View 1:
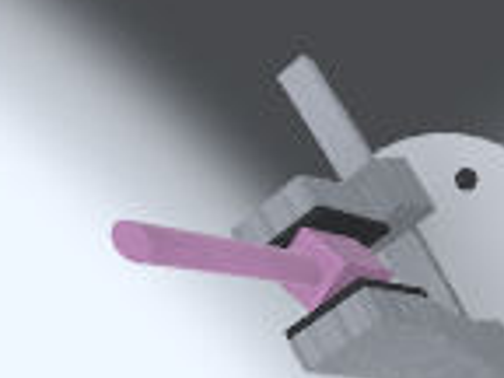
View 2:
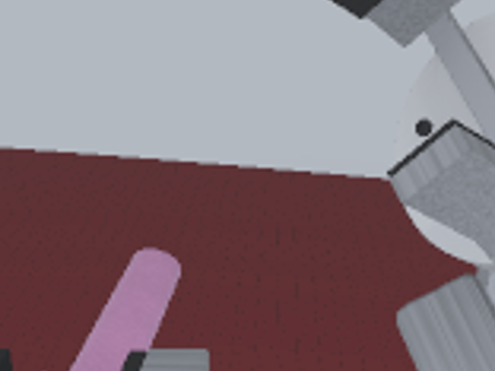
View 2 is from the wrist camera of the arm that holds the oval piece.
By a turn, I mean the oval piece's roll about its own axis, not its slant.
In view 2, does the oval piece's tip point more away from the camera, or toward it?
Away

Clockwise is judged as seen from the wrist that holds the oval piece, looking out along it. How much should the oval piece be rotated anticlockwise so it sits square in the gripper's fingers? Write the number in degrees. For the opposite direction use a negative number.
+20
